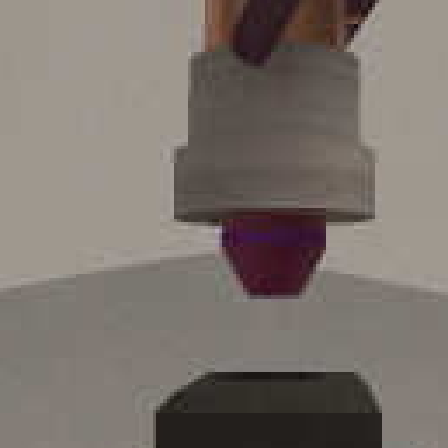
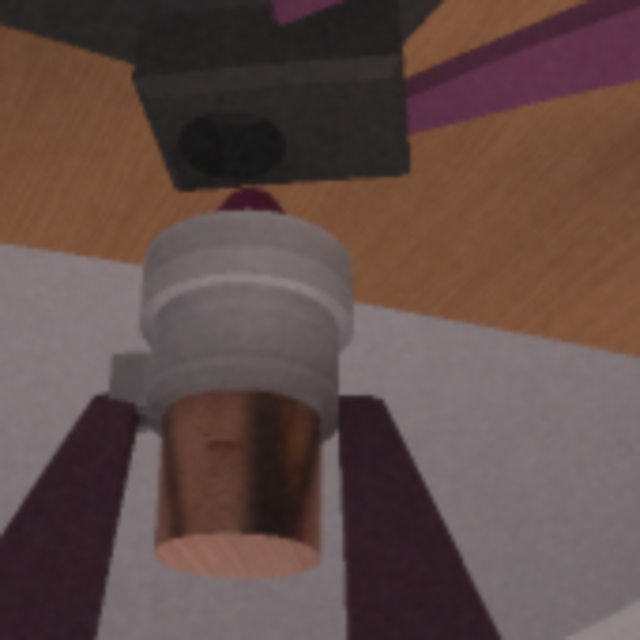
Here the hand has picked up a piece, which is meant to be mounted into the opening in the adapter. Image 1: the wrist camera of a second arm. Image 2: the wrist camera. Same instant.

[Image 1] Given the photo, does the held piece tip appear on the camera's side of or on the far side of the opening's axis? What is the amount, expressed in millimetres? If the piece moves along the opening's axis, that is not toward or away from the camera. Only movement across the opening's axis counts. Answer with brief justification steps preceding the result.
Image 1: tip at (274, 297), opening at (271, 375)
Image 2: tip at (251, 203), opening at (231, 146)
Let g be the gap along the axis, d the offset away from image 1's camera, and s the offset to the right in image 1
s ≈ 0.4 mm
In image 1 it looks 11.9 mm out along the axis: 1.0 g + 0.08 d = 11.9
In image 2 it looks 3.5 mm across the axis (right is positive): -0.96 d - 0.28 s = 3.5
Solving: g = 12.2 mm, d = -3.8 mm
=> 3.8 mm to the camera's side
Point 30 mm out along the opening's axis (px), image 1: (271, 184)
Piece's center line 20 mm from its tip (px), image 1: (274, 166)
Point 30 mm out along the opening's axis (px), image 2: (222, 307)
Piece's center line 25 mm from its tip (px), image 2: (245, 348)
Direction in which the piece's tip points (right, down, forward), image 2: [0.01, -0.91, 0.40]
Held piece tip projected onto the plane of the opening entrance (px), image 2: (254, 141)
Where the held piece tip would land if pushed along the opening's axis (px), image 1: (274, 377)

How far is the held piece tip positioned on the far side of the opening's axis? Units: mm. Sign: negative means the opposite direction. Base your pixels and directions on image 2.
-1.4
